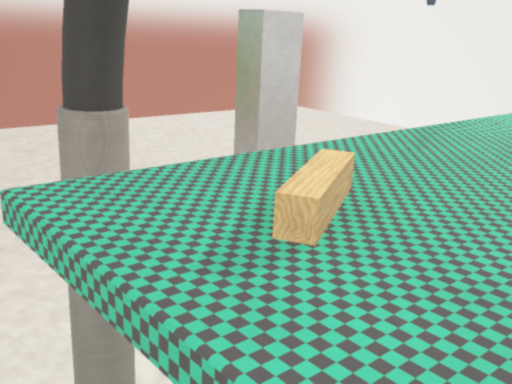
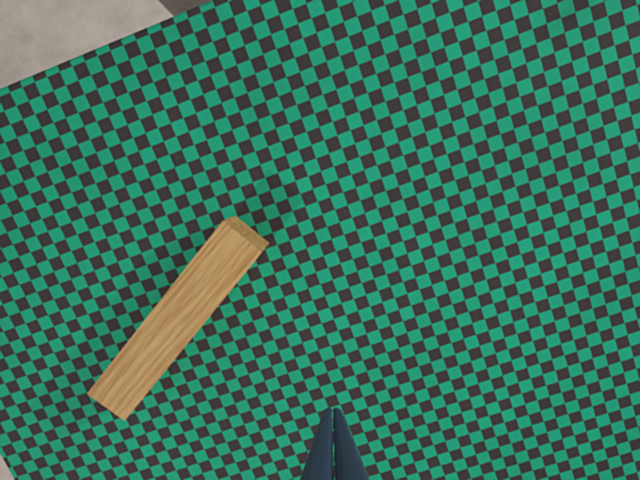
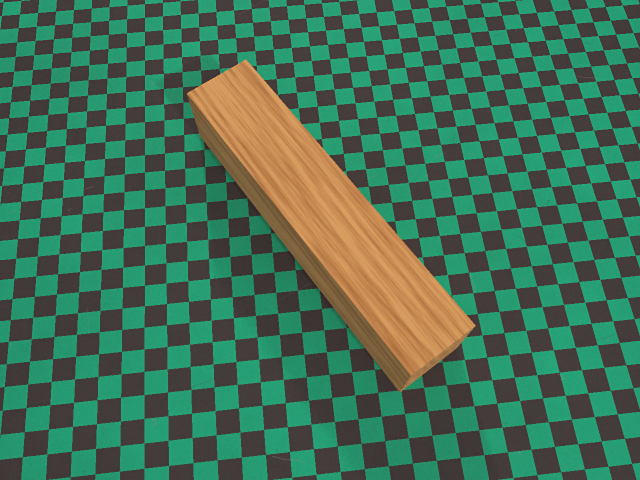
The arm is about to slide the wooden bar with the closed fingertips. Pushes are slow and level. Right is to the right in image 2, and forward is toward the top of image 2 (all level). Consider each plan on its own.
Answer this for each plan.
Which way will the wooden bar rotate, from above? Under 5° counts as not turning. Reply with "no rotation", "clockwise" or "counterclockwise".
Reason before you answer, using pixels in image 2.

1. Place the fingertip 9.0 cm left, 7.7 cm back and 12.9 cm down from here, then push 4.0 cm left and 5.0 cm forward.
Center of mass: (180, 316)
Path: (188, 402) to (120, 328)
Looking along the push, its line passes 3.2 cm left of the center of mass.
Pushing on the left turns it clockwise.
Answer: clockwise

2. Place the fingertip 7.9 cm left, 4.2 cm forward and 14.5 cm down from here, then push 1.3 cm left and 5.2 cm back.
Center of mass: (180, 316)
Path: (205, 215) to (189, 293)
The line of the push goes through the center of mass.
The fingertip meets that side 64° from head-on, so it slides along it, and the force ends up left of the center of mass.
That turns it clockwise.
Answer: clockwise
